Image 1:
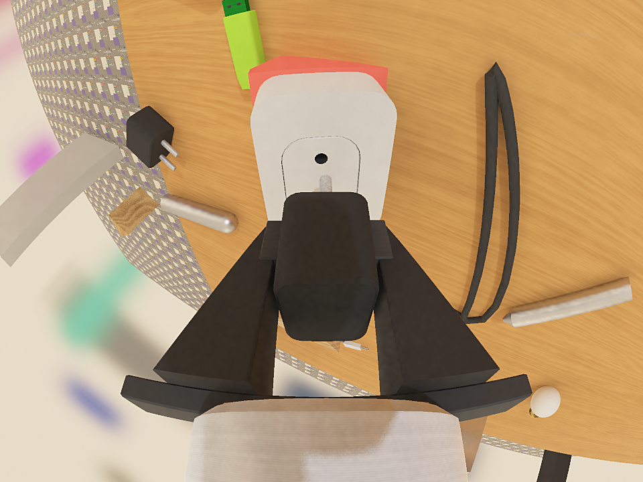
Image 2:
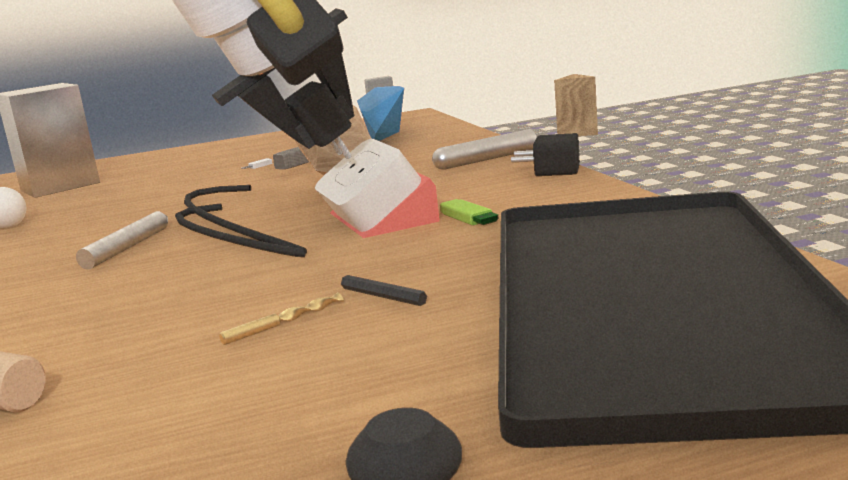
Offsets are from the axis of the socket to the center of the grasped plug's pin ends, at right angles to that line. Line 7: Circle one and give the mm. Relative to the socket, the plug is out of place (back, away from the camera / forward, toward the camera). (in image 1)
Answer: Back, away from the camera, 1 mm
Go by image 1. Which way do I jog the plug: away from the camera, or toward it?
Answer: toward
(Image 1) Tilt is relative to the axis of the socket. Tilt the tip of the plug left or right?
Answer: Left
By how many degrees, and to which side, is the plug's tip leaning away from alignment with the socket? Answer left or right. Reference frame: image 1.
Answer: 5 degrees, right
